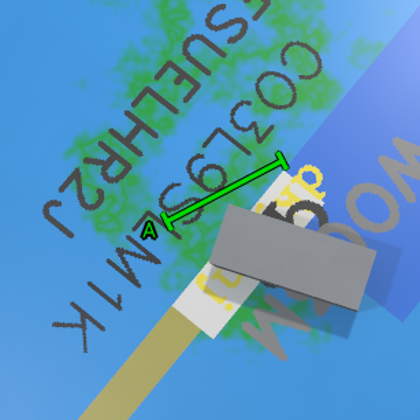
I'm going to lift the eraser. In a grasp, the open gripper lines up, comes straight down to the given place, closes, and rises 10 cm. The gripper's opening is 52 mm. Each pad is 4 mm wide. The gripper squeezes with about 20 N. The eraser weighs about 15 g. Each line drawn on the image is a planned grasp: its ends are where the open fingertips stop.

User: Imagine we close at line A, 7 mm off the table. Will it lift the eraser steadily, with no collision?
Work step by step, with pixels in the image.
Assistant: Open fingertips: (167, 221) and (282, 160)
Way in: clear.
Between the pads: nothing. They close 5 mm to the side of it.
Answer: No
